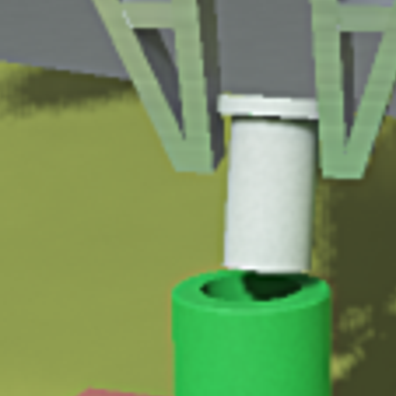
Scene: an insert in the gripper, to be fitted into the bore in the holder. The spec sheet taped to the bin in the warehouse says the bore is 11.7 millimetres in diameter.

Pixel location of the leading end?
[267, 267]

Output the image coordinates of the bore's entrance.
[250, 288]

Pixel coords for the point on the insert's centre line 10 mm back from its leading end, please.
[272, 181]

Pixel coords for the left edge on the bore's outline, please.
[200, 288]

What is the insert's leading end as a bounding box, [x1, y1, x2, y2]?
[223, 263, 311, 272]

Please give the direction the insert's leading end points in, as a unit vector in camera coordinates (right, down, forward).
[-0.06, 0.99, 0.08]

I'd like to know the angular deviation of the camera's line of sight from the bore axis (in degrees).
74

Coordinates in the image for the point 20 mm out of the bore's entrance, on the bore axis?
[247, 117]

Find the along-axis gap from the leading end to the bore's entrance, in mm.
2

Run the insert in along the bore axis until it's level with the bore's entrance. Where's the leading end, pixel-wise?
[267, 288]

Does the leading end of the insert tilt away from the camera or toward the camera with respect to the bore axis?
Toward

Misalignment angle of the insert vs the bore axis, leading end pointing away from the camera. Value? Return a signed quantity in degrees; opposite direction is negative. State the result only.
-11

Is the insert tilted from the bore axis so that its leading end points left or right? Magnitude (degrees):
4° left
